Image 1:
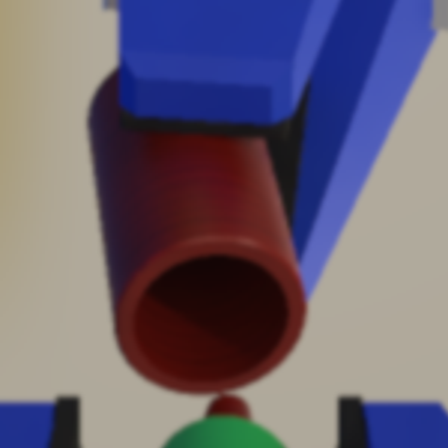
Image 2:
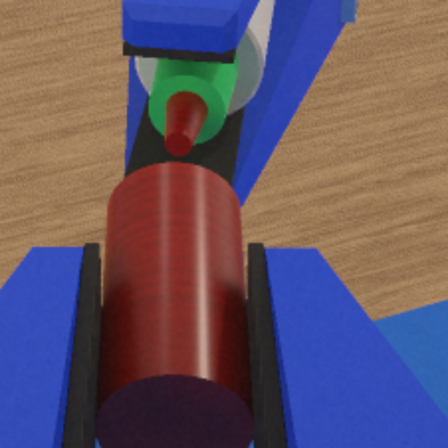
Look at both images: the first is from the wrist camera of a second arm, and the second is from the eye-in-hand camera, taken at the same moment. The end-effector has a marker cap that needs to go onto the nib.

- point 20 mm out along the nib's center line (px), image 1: (236, 284)
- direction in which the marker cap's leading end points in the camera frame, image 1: [0.12, 0.41, -0.90]
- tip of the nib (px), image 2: (178, 144)

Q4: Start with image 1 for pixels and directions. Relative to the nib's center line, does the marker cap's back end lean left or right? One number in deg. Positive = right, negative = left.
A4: -10

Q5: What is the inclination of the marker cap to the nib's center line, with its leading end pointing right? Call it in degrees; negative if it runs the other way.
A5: 10
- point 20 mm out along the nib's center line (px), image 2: (154, 237)
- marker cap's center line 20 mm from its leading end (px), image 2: (174, 345)
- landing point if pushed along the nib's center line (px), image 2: (186, 157)
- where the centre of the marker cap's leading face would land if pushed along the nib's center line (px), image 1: (204, 400)
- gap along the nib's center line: 12.1 mm

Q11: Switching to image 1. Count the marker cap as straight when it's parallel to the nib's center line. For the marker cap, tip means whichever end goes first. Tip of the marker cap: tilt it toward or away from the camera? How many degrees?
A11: Toward, 8°

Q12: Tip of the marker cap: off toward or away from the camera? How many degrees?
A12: Away, 8°
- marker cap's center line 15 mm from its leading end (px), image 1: (190, 213)

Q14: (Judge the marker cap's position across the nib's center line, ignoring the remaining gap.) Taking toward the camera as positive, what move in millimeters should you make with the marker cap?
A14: -1.0 mm
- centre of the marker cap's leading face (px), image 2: (173, 211)
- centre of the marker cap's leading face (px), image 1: (211, 319)
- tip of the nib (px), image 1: (228, 413)
